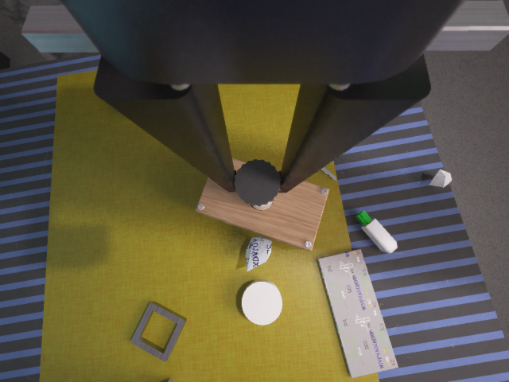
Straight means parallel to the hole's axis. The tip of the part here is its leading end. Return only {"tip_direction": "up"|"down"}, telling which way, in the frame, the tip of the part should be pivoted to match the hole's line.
{"tip_direction": "down"}
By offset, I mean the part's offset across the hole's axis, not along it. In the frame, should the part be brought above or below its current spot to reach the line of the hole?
Above
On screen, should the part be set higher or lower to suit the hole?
higher
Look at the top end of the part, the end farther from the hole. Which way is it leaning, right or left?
Left
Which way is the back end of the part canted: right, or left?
It's canted left.
